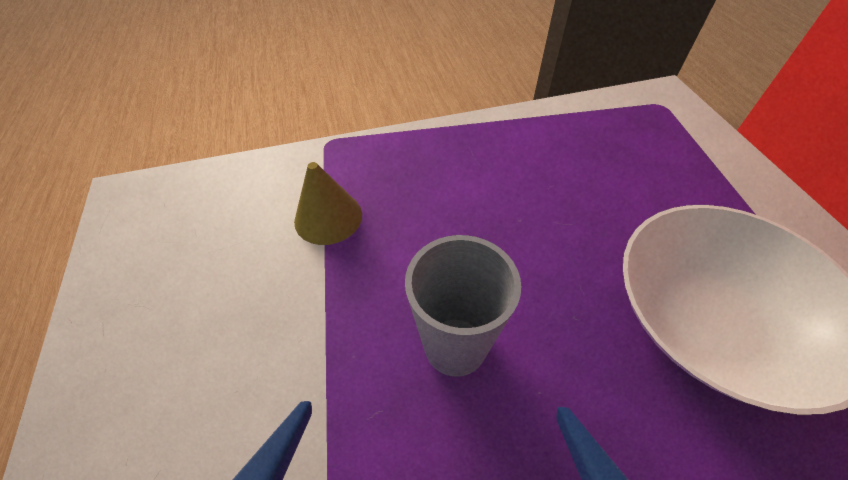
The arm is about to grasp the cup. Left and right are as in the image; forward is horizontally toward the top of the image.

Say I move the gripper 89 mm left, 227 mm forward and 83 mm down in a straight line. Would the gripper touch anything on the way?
Yes
